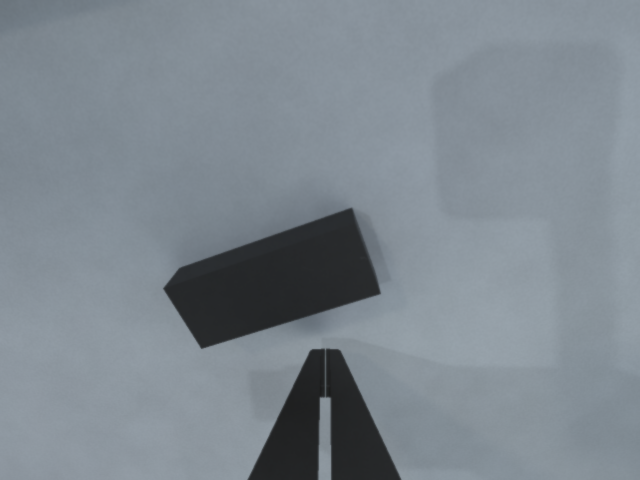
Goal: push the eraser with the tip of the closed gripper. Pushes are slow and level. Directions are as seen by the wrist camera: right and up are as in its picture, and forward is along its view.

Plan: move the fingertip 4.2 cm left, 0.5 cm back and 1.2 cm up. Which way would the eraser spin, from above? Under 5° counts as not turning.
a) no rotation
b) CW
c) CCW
b
